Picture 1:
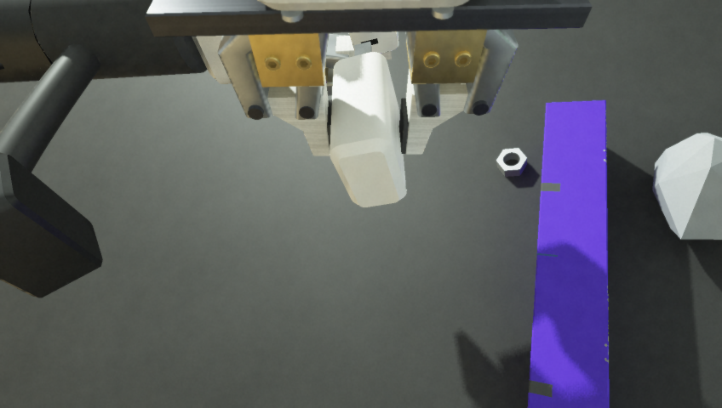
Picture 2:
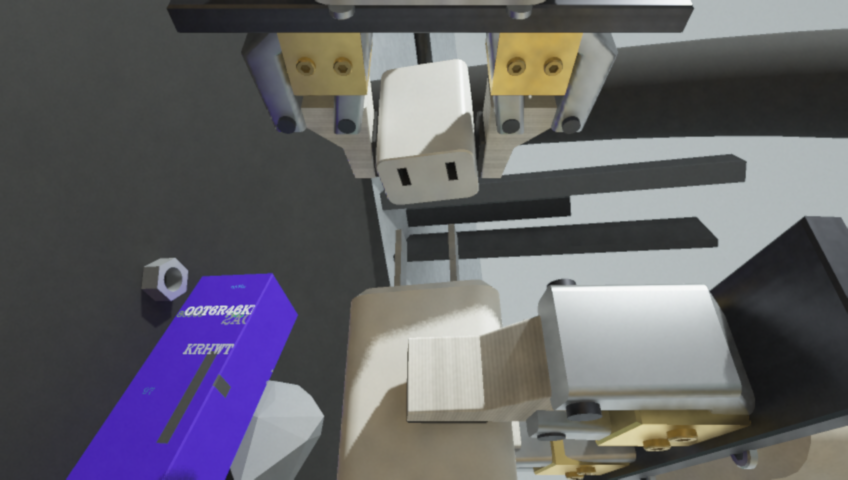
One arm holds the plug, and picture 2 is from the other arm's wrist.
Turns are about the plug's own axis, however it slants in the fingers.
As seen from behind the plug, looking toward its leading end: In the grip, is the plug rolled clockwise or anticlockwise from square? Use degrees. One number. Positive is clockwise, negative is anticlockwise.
-14
